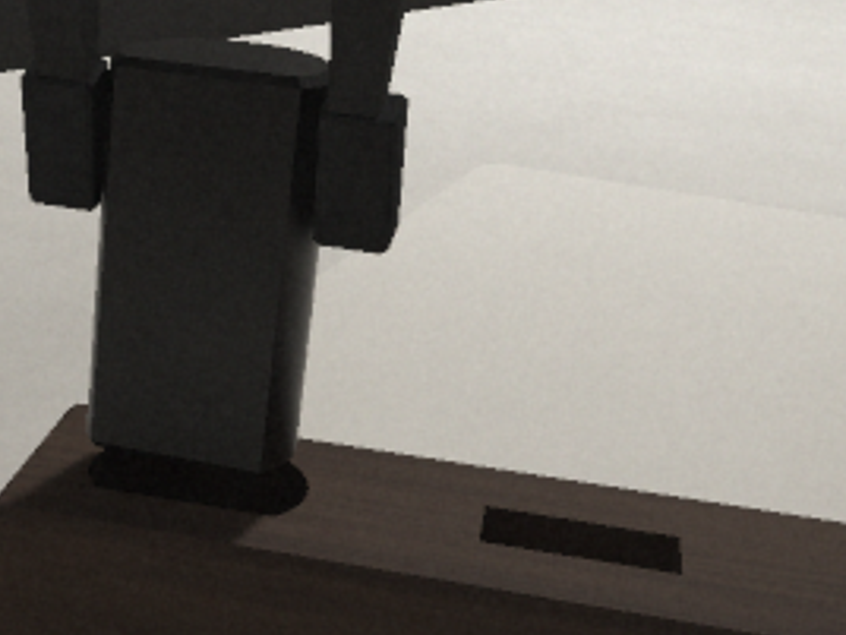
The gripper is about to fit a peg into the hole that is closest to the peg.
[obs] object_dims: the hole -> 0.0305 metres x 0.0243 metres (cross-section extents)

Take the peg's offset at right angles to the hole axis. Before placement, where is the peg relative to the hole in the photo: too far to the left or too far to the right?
It's too far to the left.
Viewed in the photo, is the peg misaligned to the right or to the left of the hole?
Left
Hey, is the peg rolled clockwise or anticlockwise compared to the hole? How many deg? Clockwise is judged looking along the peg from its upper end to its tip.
clockwise, 3.9°
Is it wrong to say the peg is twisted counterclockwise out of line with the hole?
Yes
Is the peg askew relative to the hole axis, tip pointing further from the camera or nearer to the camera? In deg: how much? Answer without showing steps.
0.0°
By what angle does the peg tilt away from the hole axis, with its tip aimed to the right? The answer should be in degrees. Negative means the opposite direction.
0.0
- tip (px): (190, 443)
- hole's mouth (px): (198, 476)
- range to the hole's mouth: 24.6 cm
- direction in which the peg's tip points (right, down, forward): [-0.05, 0.92, 0.39]
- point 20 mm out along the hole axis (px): (210, 339)
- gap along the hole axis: 4.3 mm
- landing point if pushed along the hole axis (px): (188, 472)
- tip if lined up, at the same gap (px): (200, 447)
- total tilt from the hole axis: 0.0°
